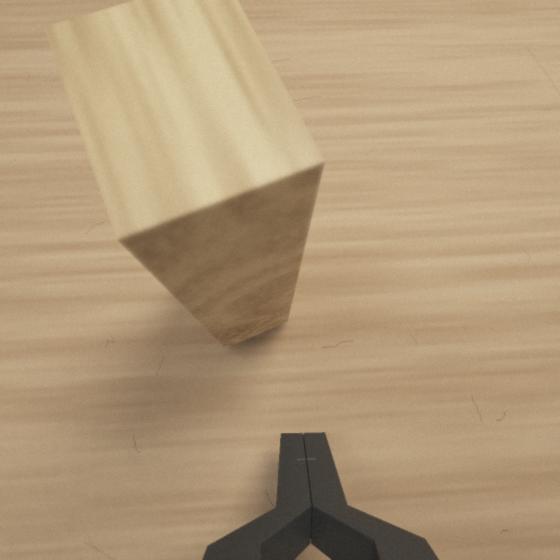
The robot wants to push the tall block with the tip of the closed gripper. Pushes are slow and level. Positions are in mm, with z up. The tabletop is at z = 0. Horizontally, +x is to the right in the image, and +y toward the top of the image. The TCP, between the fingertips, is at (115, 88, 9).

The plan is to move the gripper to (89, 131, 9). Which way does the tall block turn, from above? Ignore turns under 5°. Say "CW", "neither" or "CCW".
CW

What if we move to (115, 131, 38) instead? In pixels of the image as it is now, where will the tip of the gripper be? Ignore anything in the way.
(308, 298)

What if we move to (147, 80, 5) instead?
(400, 474)

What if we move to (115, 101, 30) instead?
(307, 411)
